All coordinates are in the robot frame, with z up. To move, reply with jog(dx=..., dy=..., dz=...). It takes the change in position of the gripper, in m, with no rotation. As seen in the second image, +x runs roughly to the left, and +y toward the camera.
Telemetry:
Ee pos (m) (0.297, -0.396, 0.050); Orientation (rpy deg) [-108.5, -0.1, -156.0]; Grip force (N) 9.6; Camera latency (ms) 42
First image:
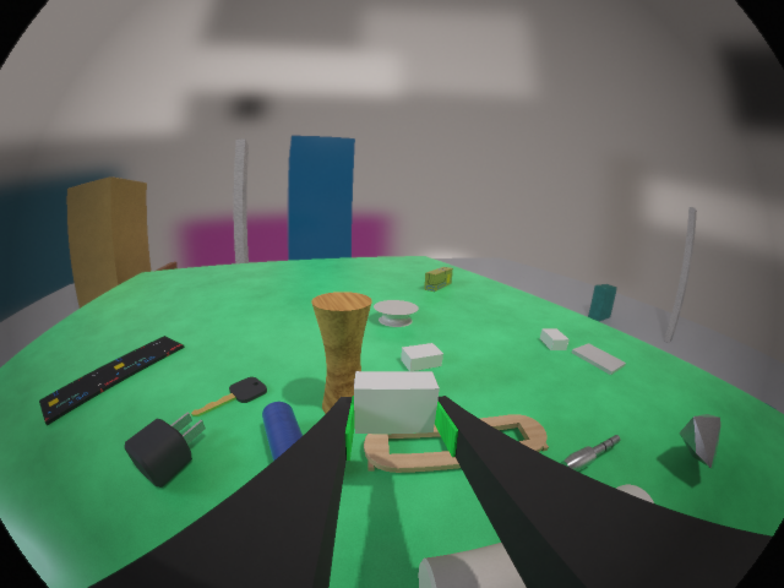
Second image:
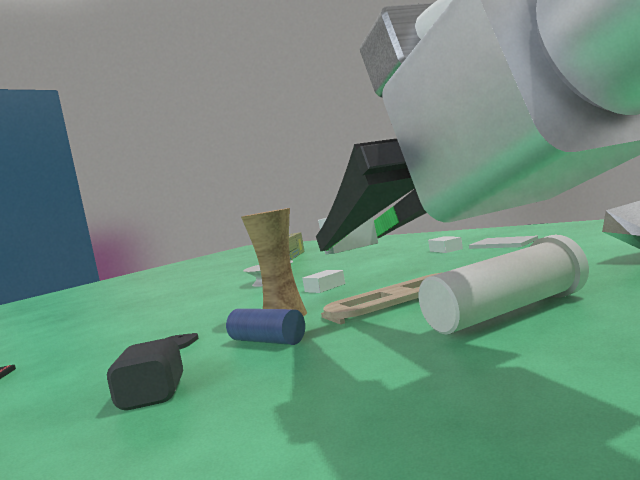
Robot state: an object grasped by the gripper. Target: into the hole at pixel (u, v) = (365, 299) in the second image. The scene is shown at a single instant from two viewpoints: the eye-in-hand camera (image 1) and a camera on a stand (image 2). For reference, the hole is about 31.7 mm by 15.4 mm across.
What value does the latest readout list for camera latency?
42 ms
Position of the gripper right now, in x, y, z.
(0.297, -0.396, 0.050)
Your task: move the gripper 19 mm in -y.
jog(dx=0.000, dy=-0.019, dz=0.000)
